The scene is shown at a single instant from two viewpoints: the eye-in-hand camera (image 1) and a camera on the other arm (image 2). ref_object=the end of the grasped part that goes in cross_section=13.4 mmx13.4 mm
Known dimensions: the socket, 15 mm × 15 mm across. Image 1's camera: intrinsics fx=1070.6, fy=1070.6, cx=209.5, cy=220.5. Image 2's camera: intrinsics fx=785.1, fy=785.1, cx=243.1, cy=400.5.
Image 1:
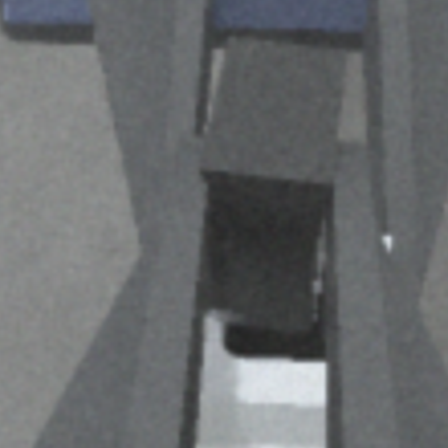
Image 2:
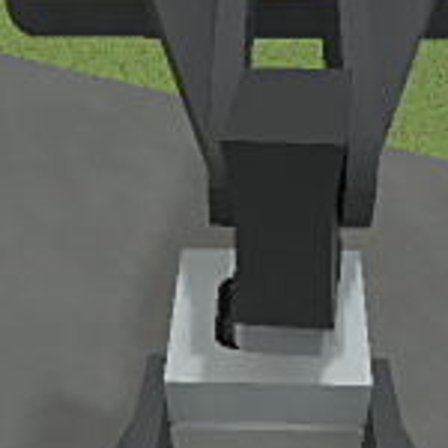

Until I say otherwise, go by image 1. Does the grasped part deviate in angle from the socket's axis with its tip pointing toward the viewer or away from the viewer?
away
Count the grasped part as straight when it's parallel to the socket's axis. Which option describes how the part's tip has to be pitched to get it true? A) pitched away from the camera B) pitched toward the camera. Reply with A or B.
B
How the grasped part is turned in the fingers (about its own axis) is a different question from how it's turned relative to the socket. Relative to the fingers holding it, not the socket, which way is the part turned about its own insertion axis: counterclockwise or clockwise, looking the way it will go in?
Clockwise
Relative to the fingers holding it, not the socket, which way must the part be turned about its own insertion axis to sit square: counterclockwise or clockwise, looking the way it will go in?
Counterclockwise
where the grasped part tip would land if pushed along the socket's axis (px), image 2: [287, 329]
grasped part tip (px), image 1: [264, 285]
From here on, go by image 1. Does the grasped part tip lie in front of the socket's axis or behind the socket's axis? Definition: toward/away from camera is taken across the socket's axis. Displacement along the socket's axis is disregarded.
behind
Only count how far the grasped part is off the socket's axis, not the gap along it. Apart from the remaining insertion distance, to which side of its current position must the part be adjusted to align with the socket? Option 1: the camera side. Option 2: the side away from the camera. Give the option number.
1
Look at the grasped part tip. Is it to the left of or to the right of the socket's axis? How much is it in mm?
left, 2.7 mm
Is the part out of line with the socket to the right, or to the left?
left
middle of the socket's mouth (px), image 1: [284, 312]
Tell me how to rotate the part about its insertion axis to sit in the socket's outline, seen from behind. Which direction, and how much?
Counterclockwise, 6 degrees
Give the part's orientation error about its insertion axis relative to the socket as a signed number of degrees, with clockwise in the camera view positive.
6°
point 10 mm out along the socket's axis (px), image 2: [270, 256]
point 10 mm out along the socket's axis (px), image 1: [287, 256]
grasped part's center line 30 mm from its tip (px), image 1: [276, 114]
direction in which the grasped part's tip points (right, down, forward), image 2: [0.03, 0.72, 0.69]
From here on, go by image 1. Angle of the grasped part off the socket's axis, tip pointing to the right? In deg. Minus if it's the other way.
-1
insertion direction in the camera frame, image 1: [0.01, 0.71, 0.71]
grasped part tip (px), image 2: [287, 324]
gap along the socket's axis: 0.9 mm
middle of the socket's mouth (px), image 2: [269, 311]
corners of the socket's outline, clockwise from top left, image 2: [219, 275], [320, 277], [323, 350], [213, 348]
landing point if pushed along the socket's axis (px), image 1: [264, 289]
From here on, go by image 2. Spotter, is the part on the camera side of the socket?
Yes
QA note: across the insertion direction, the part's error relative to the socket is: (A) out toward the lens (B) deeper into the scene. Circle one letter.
A
